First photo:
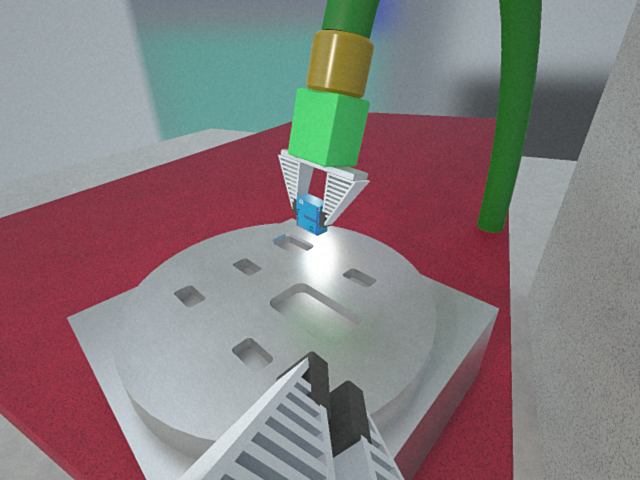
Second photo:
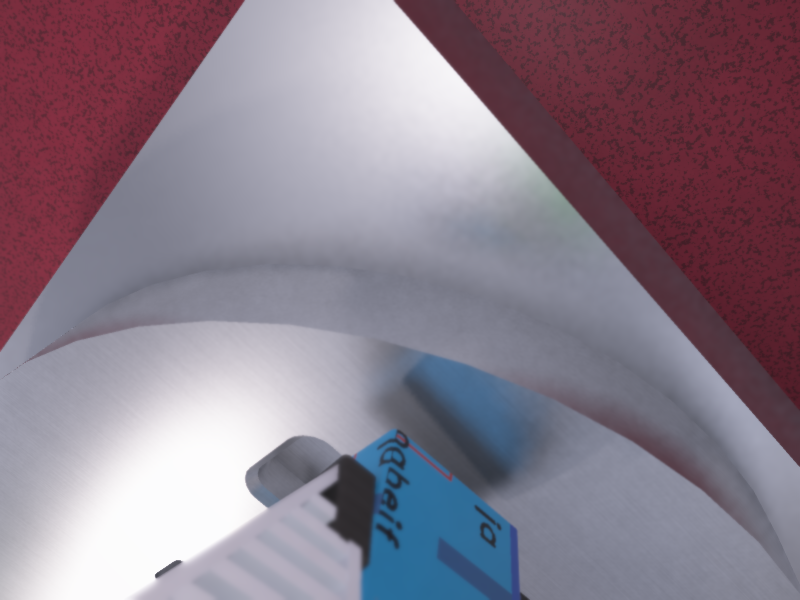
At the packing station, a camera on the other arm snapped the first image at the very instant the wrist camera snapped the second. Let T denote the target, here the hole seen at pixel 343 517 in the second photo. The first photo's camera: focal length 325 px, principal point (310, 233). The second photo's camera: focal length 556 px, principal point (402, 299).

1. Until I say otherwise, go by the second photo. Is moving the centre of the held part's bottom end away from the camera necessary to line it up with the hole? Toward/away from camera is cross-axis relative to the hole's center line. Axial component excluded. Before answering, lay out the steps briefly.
The second photo: leading end at (429, 498), hole at (343, 517)
The first photo: leading end at (311, 228), hole at (292, 243)
Let g be the gap along the axis, d the offset away from the second photo's camera, and s the offset to the right in the second photo
s ≈ 14.5 mm
In the second photo it looks -7.8 mm out along the axis: 0.79 g + 0.61 d - 0.05 s = -7.8
In the first photo it looks 14.2 mm out along the axis: 0.86 g - 0.48 d - 0.15 s = 14.2
Solving: g = 7.3 mm, d = -21.0 mm
Answer: yes

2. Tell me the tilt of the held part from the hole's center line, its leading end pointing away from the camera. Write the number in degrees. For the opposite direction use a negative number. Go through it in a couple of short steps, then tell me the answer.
Leading end at (429, 498)
10 mm back along its center line: (423, 549)
If it were straight, that would be at (419, 547)
The difference has a component of 0.6 px away from the camera
At about 4.17 px/mm, that's 0.6 / 4.17 = 0.1 mm
Its back end leans asin(0.1 / 10) = 1° that way, so its leading end points toward the camera
Answer: -1

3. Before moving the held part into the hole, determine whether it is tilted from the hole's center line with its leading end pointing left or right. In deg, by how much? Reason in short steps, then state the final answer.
Leading end at (429, 498)
10 mm back along its center line: (423, 549)
If it were straight, that would be at (419, 547)
The difference has a component of 4.1 px right
At about 6.41 px/mm, that's 4.1 / 6.41 = 0.6 mm
Its back end leans asin(0.6 / 10) = 3° that way, so its leading end points left
Answer: left, 3 degrees
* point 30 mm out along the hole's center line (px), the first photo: (290, 215)
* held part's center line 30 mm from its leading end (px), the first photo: (312, 201)
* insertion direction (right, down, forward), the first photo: [0.03, 0.88, 0.48]
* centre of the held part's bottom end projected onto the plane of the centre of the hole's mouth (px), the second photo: (435, 468)
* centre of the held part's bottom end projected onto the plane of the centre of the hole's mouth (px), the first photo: (311, 234)

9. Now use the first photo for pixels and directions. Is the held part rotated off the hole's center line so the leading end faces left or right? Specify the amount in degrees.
left, 3 degrees
